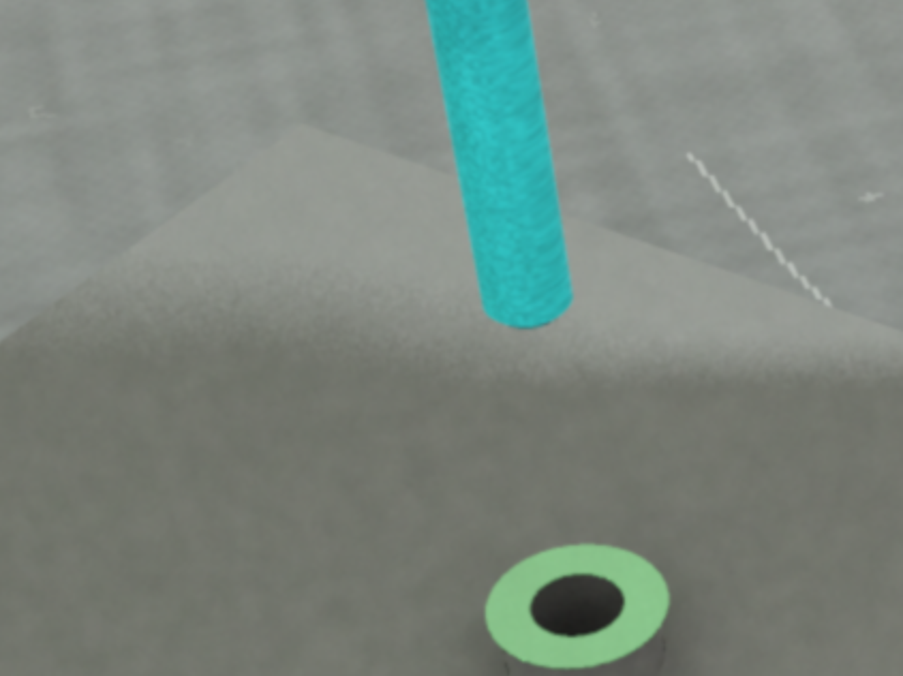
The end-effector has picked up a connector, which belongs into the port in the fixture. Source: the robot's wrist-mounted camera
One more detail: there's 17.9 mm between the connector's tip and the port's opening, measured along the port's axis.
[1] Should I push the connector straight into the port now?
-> Yes. It's lined up and straight, so slide it straight in.
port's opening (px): (577, 605)
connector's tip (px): (529, 310)
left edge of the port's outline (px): (530, 612)
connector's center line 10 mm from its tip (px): (495, 110)
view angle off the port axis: 48°
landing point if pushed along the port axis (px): (580, 608)
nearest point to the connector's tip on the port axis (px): (526, 307)
